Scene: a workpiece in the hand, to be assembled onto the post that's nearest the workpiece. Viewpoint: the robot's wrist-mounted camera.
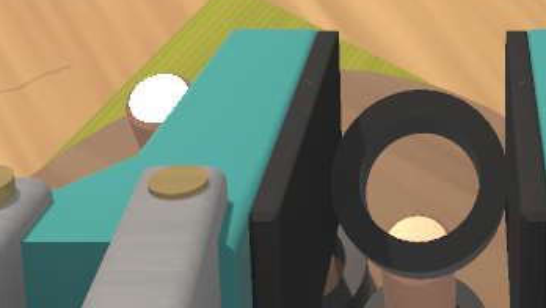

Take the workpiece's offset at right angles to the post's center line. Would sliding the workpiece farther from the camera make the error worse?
No
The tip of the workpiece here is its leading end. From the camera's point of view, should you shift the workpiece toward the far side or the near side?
The far side
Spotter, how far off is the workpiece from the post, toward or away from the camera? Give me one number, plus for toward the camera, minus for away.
+0.8 mm
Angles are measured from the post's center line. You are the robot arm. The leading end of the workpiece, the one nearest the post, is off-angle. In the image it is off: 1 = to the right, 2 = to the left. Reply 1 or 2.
1
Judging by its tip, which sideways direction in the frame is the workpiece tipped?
Right
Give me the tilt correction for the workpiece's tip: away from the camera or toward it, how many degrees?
Toward the camera, 21°
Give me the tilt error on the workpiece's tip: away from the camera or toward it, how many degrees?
Away from the camera, 21°
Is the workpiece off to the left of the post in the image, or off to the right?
It's off to the right.
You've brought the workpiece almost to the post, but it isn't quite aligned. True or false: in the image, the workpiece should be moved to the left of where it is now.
True
